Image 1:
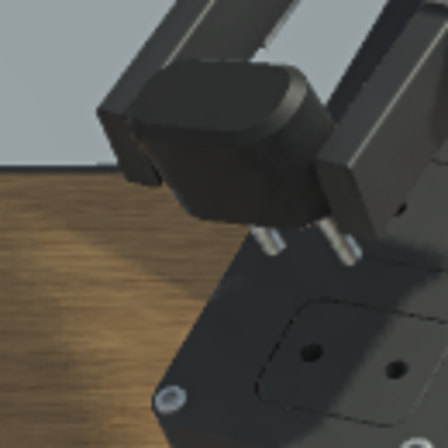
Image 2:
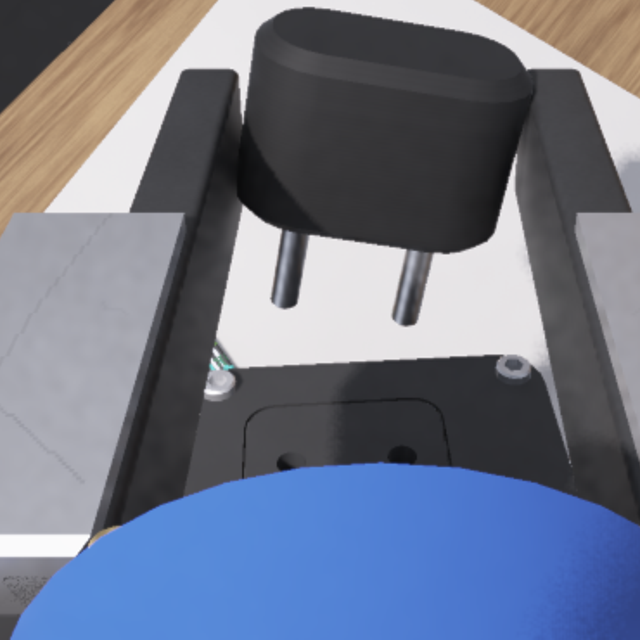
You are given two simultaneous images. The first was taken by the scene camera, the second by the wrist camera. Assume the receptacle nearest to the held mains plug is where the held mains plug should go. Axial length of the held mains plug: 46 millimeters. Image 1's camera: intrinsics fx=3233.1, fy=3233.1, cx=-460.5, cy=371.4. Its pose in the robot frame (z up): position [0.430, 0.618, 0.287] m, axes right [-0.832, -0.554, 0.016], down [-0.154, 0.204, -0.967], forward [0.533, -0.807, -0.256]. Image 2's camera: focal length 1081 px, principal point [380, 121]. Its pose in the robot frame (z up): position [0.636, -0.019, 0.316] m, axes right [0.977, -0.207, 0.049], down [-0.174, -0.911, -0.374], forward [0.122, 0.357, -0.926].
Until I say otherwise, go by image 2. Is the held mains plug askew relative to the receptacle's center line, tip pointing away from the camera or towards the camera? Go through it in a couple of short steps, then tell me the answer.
If it were straight, the held mains plug would be seen about 52° from end-on
It's seen about 54° from end-on
Its back end leans 54 - 52 = 2° away from the camera, so its tip points towards the camera
Final answer: Towards

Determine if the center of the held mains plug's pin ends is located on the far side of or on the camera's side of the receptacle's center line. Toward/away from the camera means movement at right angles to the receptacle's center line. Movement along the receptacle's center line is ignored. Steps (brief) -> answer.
Image 2: tip at [344, 311], receptacle at [347, 459]
Image 1: tip at [313, 253], receptacle at [353, 361]
Let g be the gap along the axis, d the offset away from image 2's camera, and s the offset to the right in image 2
s ≈ 0.0 mm
In image 2 it looks 22.1 mm out along the axis: 0.7 g + 0.72 d = 22.1
In image 1 it looks 22.6 mm out along the axis: 0.68 g - 0.54 d + 0.51 s = 22.6
Solving: g = 32.5 mm, d = -0.9 mm
Final answer: Camera's side

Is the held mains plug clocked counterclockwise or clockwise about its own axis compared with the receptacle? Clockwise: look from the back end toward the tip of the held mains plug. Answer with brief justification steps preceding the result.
Across its tip, its midline runs from [270, 300] to [417, 321]
Matched to the receptacle, that would run from [270, 304] to [416, 318]
So it's rolled about 4° clockwise
Final answer: Clockwise

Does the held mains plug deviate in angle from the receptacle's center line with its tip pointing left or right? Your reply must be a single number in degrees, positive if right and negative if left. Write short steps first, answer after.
Tip at [344, 311]
30 mm back along its center line: [377, 143]
If it were straight, that would be at [340, 144]
The difference has a component of 37.2 px right
At about 6.98 px/mm, that's 37.2 / 6.98 = 5.3 mm
Its back end leans asin(5.3 / 30) = 10° that way, so its tip points left
Final answer: -10
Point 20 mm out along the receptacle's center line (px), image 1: [328, 298]
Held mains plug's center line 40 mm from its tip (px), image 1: [224, 115]
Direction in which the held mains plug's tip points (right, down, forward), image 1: [0.55, 0.64, 0.54]
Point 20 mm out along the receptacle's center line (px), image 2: [345, 369]
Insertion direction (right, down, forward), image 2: [0.00, 0.88, 0.47]
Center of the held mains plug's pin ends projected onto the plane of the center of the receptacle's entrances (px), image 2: [347, 463]
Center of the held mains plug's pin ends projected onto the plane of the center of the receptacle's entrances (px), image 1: [355, 357]

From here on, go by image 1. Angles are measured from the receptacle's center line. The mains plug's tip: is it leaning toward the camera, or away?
toward

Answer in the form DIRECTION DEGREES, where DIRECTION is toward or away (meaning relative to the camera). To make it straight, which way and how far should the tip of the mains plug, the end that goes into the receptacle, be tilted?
away 6
